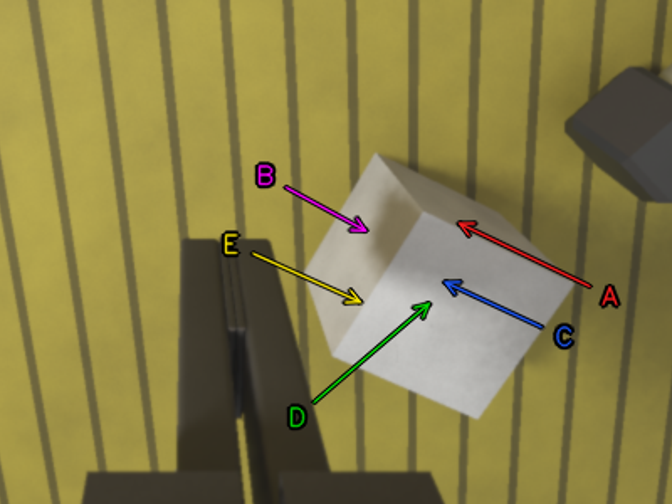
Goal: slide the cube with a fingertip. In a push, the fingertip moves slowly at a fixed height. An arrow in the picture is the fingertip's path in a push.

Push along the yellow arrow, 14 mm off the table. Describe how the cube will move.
It slides, and turns counterclockwise by about 35° (seen from above).

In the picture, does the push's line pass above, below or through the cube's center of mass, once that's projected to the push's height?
Below it

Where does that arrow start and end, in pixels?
From (253, 253) to (359, 301)
